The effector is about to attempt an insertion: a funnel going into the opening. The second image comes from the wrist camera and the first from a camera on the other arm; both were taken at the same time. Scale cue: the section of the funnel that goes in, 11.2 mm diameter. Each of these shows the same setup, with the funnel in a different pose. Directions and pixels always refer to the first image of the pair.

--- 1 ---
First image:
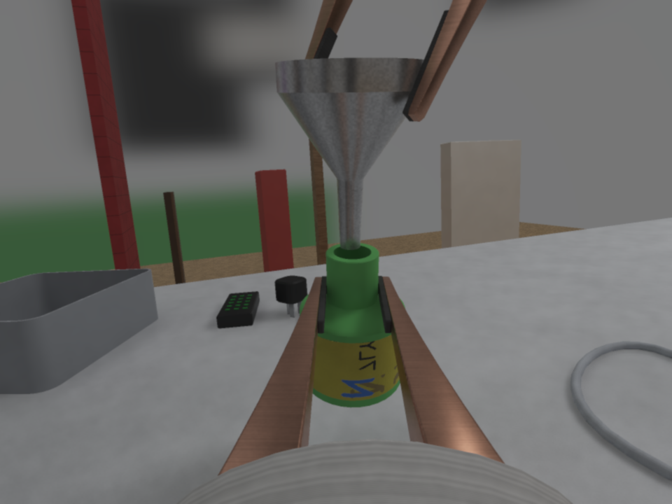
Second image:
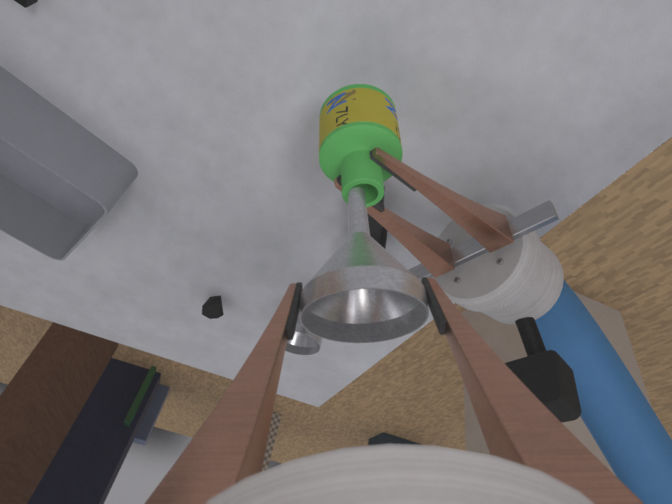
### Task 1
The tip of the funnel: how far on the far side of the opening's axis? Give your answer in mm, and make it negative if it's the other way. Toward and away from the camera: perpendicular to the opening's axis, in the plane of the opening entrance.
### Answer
+4
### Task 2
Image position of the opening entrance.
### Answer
[352, 251]
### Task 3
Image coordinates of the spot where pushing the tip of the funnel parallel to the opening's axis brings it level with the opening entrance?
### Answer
[350, 248]

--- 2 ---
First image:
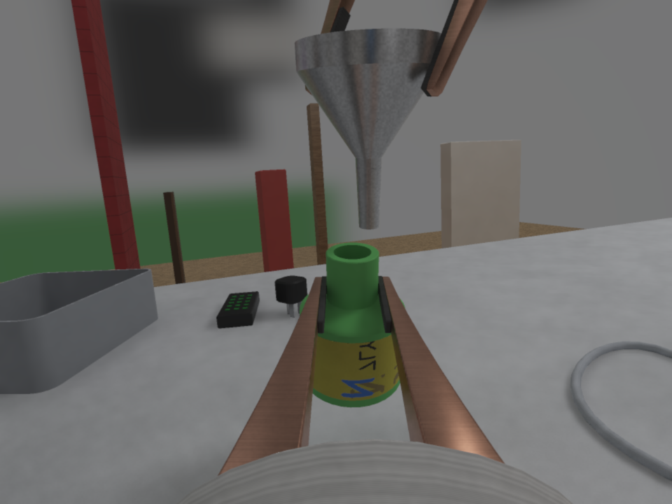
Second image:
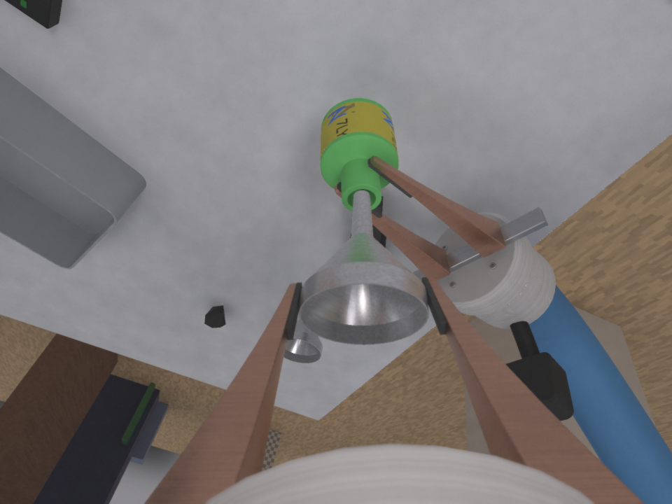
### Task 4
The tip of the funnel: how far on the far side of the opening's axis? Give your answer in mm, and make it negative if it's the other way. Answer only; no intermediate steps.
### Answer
+9
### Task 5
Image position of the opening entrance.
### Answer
[352, 251]
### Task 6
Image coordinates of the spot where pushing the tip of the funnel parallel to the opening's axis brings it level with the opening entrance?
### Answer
[368, 244]

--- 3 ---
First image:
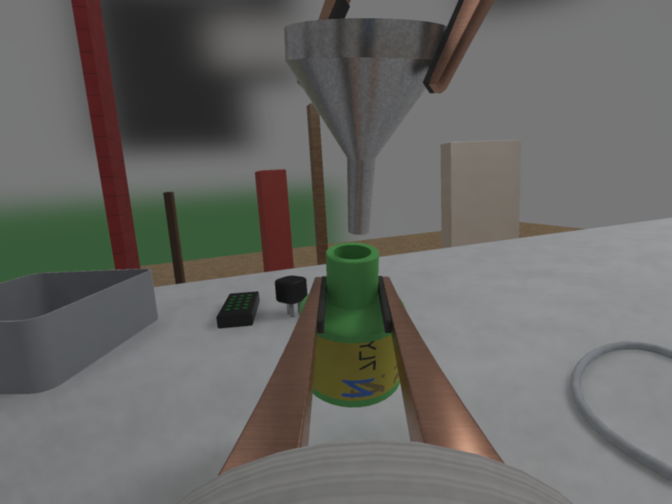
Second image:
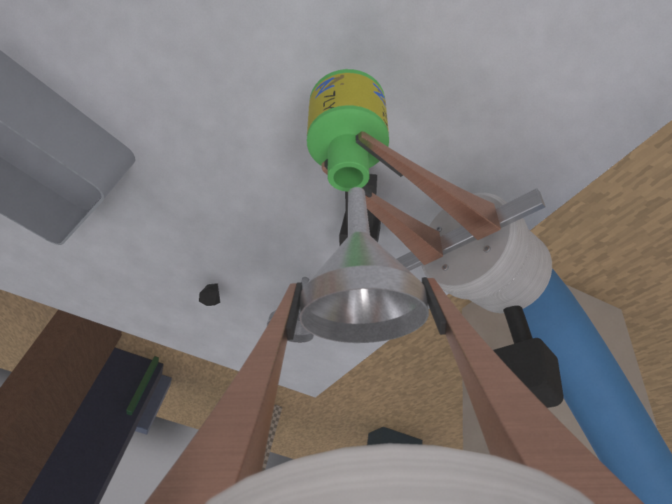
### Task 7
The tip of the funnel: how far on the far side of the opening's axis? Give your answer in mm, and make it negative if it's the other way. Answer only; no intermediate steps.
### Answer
-3
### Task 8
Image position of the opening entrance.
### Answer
[352, 251]
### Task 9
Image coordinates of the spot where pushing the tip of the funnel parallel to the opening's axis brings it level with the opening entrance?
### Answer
[358, 254]

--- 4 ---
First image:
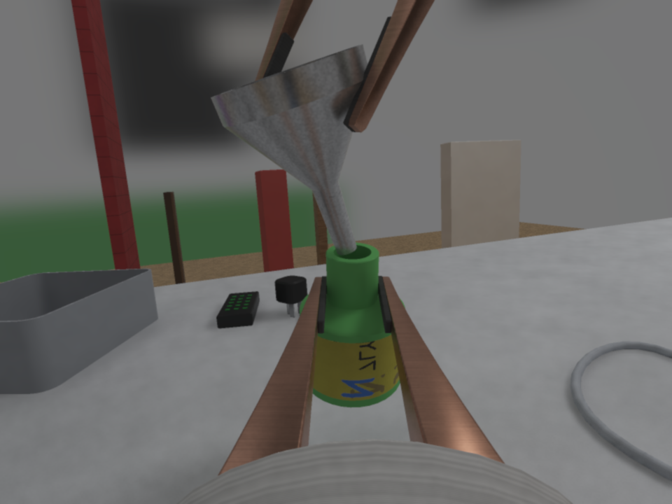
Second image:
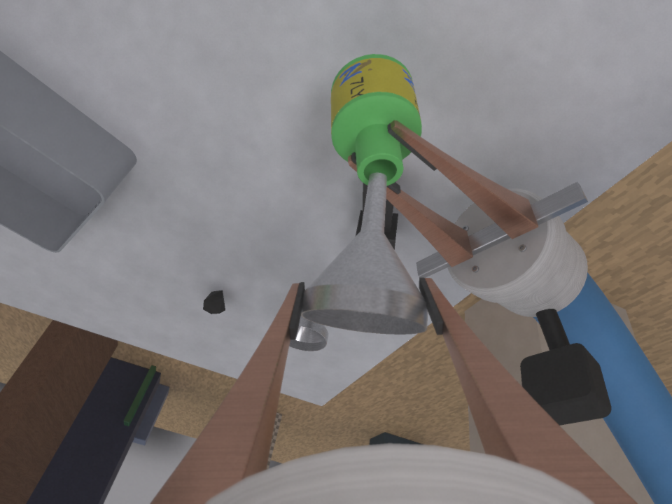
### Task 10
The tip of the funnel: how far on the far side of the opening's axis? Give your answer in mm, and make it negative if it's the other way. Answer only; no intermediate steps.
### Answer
-1
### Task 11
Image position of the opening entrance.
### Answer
[352, 251]
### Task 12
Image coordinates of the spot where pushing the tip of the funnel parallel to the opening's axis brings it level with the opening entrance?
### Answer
[346, 252]

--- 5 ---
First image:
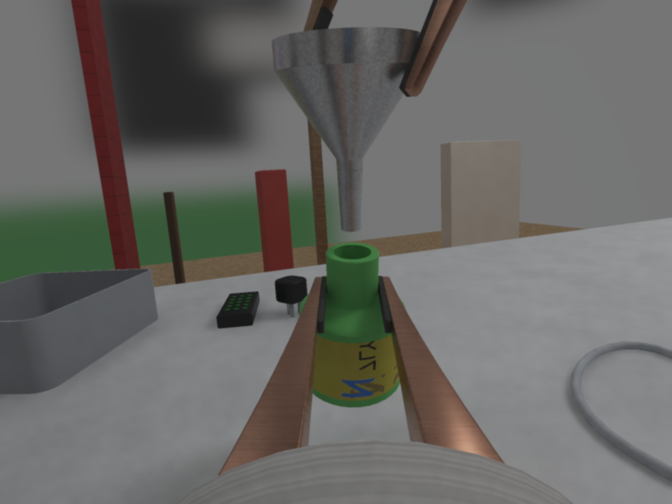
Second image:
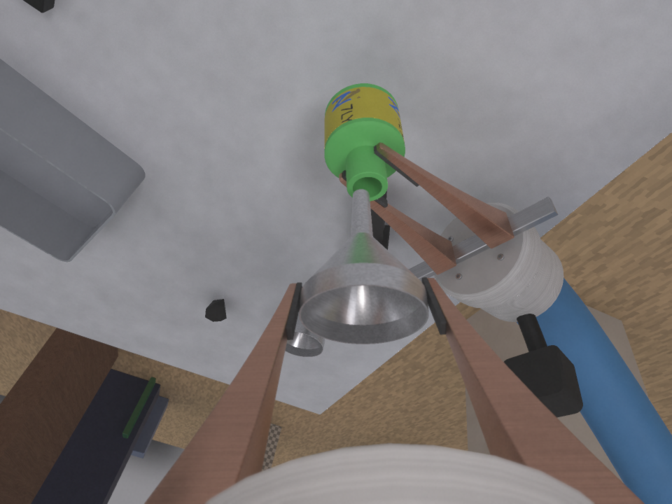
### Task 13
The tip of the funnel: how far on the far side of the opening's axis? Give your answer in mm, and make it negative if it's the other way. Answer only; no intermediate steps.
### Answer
+5
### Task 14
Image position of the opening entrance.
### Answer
[352, 251]
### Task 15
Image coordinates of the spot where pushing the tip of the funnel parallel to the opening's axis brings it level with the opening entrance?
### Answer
[351, 247]

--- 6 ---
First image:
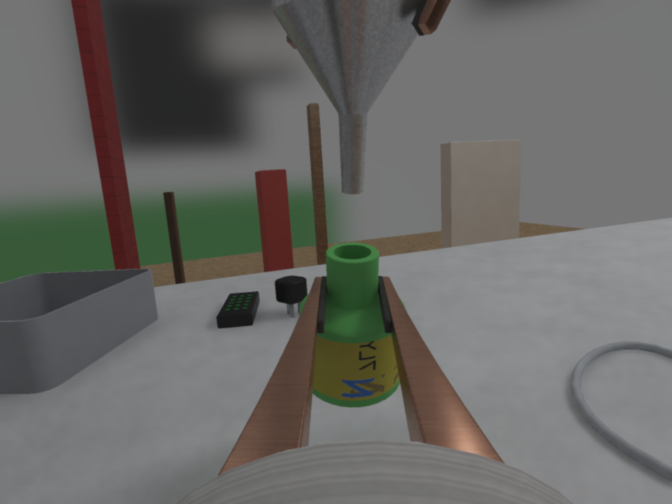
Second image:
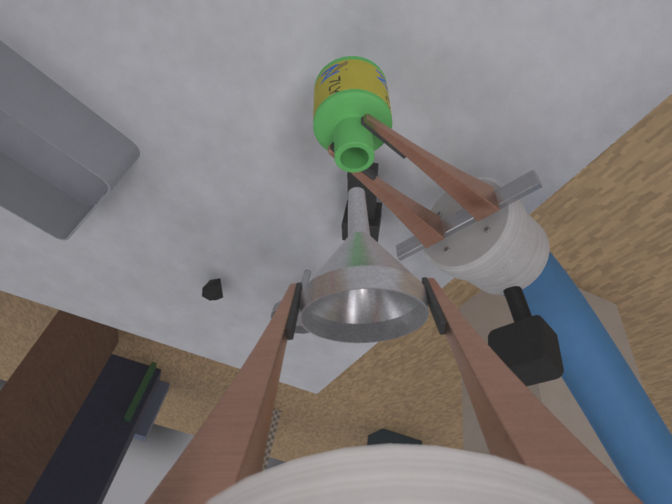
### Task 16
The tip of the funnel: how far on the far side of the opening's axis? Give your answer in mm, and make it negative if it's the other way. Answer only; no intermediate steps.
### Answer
0
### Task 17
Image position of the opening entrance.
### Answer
[352, 251]
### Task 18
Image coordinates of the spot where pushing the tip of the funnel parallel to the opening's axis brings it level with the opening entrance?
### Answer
[352, 251]
